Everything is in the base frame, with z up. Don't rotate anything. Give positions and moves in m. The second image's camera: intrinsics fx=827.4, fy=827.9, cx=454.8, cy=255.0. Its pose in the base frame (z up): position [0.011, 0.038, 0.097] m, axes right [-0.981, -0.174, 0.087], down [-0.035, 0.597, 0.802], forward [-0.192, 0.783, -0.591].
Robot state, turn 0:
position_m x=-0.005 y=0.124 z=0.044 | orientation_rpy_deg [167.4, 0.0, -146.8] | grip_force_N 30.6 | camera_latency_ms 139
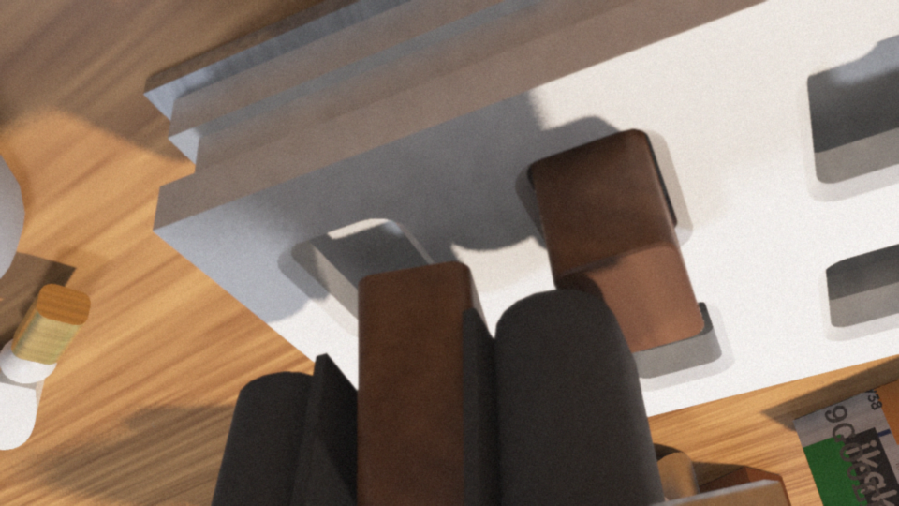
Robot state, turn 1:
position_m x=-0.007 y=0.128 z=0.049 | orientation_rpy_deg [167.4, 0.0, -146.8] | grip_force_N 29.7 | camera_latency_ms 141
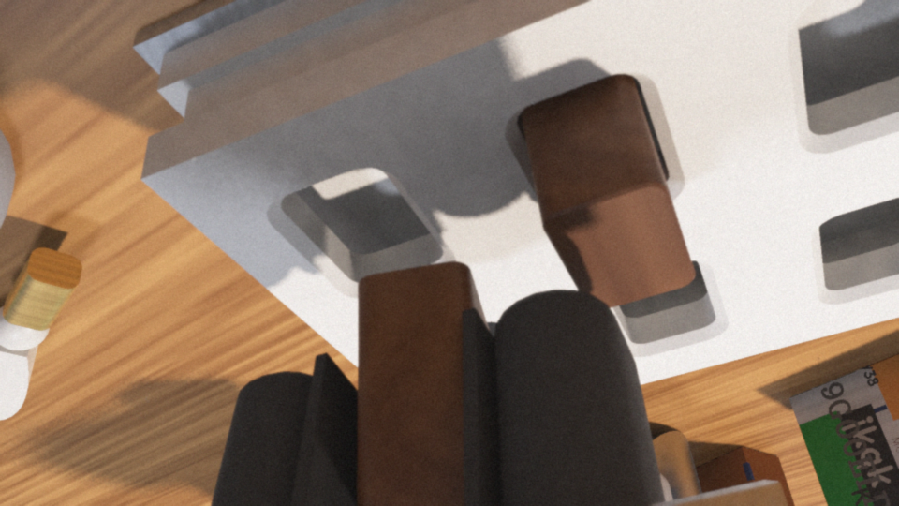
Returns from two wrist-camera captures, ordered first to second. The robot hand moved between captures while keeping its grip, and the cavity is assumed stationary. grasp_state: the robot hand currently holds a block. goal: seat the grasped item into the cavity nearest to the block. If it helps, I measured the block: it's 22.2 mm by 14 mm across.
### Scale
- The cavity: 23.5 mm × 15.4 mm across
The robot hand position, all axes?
x=-0.007 y=0.128 z=0.049
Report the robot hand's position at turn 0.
x=-0.005 y=0.124 z=0.044
